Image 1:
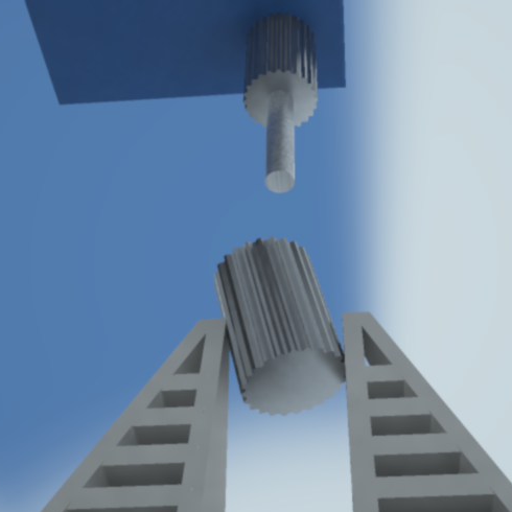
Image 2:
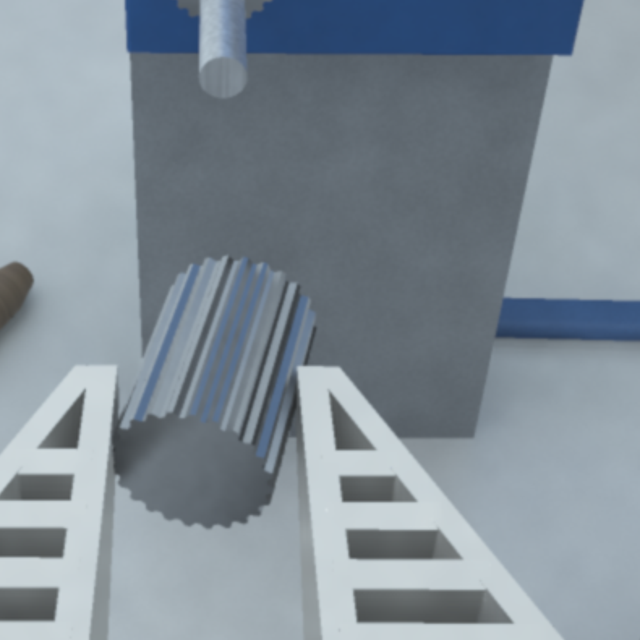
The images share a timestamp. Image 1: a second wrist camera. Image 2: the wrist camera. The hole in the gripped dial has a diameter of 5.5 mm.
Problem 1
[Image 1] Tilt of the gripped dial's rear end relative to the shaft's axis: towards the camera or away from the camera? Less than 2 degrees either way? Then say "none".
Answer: none
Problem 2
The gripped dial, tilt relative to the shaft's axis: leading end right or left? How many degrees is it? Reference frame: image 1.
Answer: 13.4 degrees left
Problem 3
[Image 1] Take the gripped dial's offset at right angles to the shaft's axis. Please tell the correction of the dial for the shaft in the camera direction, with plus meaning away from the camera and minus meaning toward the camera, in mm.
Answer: +7.9 mm
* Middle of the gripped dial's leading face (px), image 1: [262, 272]
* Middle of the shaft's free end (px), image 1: [279, 182]
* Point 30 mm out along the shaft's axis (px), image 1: [278, 315]
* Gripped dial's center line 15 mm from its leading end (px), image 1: [286, 352]
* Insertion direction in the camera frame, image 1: [0.00, -0.74, 0.67]
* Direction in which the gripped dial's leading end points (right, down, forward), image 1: [-0.23, -0.71, 0.67]
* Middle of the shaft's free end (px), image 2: [223, 77]
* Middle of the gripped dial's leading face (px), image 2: [241, 314]
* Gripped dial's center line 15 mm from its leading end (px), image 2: [204, 428]
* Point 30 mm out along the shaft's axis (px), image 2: [224, 260]
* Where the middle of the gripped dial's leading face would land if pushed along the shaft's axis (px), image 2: [237, 139]
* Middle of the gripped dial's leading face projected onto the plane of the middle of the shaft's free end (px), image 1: [265, 146]
